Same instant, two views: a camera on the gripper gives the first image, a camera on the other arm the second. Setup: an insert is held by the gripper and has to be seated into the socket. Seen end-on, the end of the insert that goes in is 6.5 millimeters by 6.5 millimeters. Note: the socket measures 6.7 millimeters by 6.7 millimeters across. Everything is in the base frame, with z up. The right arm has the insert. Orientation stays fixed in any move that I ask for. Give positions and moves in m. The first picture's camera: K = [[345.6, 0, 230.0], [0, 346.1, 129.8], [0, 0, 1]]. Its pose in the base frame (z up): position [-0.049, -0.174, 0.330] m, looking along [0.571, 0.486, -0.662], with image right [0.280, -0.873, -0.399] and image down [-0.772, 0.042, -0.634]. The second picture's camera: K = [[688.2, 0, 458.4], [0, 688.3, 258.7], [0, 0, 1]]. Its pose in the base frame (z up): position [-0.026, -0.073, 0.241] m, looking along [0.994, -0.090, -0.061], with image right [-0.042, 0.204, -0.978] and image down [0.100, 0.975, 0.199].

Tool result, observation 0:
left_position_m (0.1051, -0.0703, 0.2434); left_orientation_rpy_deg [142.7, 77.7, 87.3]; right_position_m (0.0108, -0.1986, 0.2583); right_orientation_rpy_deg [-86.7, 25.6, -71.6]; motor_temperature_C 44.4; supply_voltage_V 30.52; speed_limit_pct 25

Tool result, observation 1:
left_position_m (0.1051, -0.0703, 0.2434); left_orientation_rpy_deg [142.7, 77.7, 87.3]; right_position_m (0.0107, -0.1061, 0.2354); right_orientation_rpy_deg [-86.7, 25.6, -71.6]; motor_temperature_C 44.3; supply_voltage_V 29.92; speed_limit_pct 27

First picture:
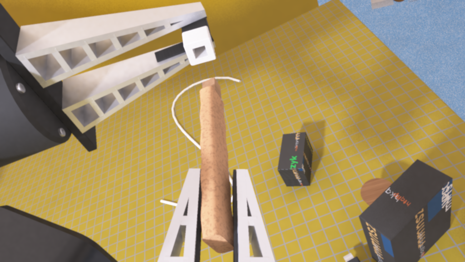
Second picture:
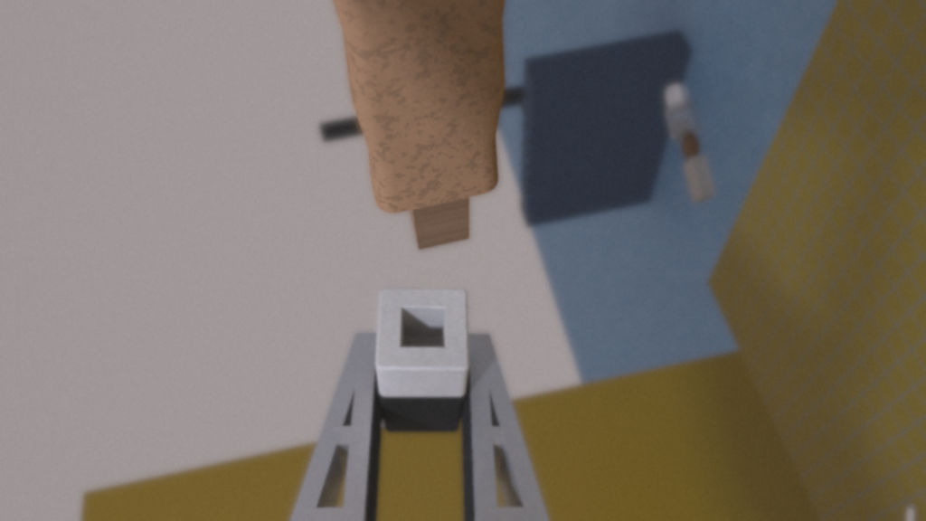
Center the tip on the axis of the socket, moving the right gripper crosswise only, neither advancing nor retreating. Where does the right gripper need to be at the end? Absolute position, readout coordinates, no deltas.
(0.0097, -0.1045, 0.2375)

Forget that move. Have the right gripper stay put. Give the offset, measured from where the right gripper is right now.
(0.0000, 0.0000, 0.0000)
